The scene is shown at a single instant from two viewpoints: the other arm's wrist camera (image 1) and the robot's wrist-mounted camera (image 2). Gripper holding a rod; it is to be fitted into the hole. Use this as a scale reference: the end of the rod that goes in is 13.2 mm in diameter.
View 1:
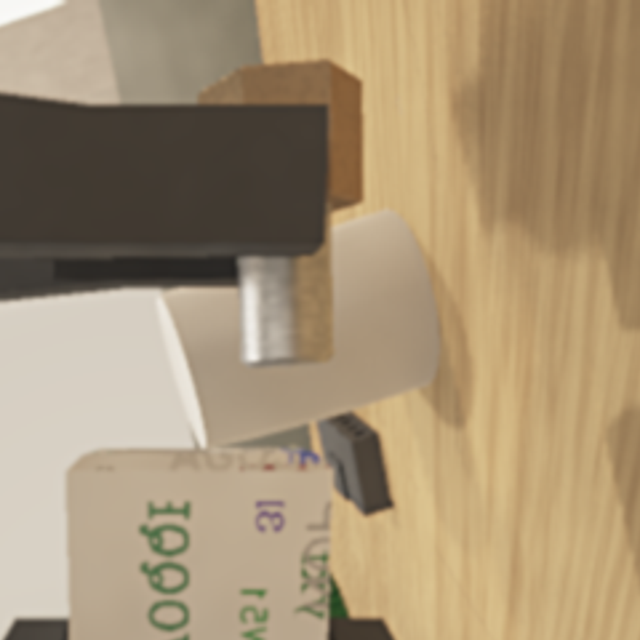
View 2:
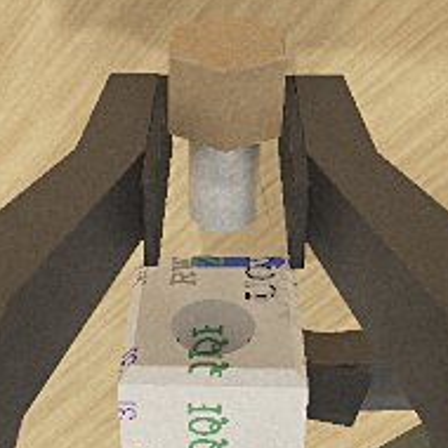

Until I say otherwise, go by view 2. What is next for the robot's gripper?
Tilt the rod's back end 3° away from the camera, pivoting on its leading end. Move the rod 1.5 mm left and 18.1 mm toward the camera. Then push it straight in.
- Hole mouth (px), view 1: x=163, y=450
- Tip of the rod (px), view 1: x=287, y=365
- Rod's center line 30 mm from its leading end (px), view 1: x=281, y=136
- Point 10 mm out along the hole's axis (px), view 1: x=163, y=381
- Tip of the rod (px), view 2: x=222, y=214
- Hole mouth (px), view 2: x=213, y=325
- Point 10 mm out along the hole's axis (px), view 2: x=213, y=281
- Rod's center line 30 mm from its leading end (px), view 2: x=226, y=74
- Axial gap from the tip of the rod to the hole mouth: 12.0 mm
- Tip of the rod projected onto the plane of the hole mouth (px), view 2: x=221, y=265
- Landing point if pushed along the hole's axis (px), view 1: x=285, y=450
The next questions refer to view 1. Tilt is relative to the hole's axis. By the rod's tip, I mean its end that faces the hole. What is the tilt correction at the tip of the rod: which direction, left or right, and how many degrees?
Left, 3°
